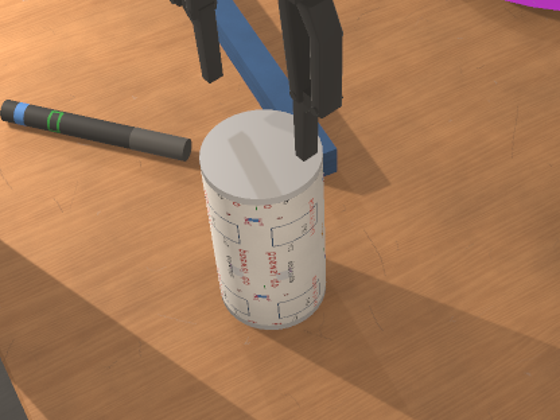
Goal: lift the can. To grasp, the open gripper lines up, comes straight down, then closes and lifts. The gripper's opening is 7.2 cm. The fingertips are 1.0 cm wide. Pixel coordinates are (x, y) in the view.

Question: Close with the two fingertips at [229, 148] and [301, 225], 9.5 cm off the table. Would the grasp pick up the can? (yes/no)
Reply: yes
